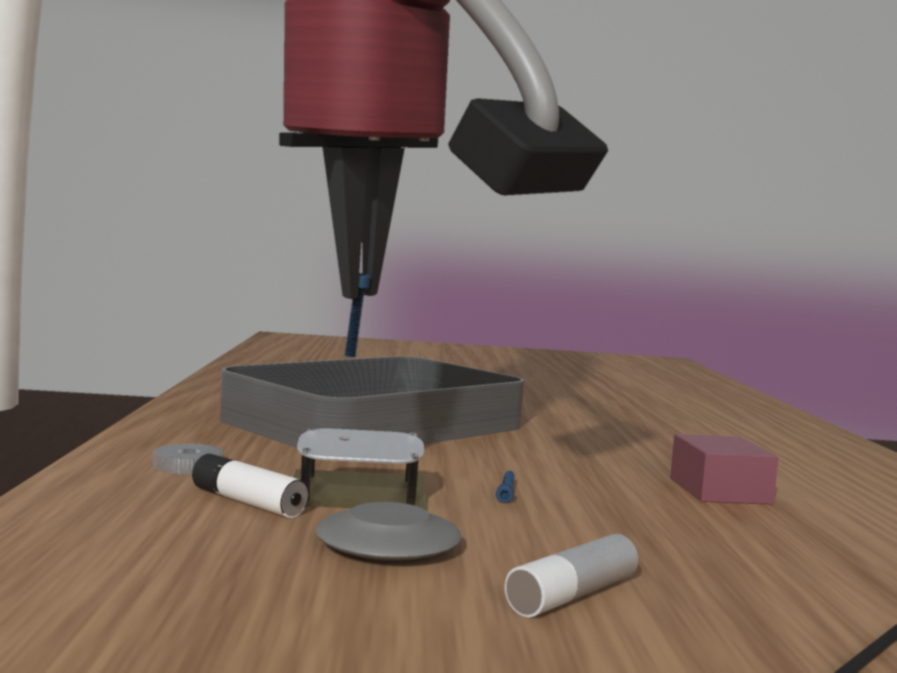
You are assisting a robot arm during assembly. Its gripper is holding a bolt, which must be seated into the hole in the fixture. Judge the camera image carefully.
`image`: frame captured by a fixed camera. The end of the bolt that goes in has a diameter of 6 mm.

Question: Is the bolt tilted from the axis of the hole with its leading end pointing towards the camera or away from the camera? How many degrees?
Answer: 2.6 degrees towards

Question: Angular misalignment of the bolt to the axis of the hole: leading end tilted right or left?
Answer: left

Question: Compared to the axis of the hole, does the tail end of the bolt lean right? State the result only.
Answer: yes

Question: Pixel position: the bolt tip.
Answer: [350, 356]

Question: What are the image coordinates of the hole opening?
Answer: [344, 438]

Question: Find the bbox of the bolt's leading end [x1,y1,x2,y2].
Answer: [344, 354, 355, 357]

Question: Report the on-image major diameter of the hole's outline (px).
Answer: 12

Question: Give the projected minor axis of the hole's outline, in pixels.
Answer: 4

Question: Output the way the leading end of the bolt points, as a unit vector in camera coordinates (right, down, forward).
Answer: [-0.15, 0.97, 0.20]

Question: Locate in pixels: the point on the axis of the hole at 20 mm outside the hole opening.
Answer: [346, 401]

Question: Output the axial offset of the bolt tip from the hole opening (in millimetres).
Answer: 45

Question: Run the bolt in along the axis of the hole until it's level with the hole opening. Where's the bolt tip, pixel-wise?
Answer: [345, 439]
